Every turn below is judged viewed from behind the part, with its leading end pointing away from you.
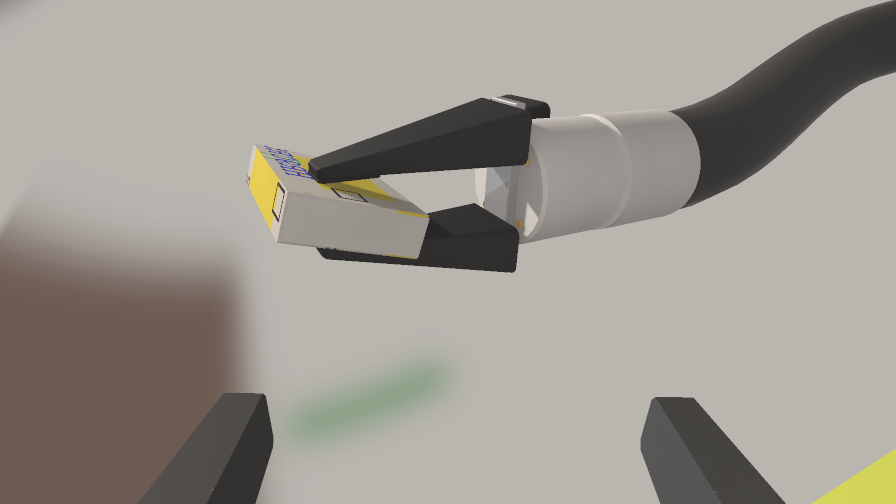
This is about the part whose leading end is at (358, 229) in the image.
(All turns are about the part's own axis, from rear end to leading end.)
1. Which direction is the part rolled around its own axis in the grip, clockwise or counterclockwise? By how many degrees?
Counterclockwise, 17 deg
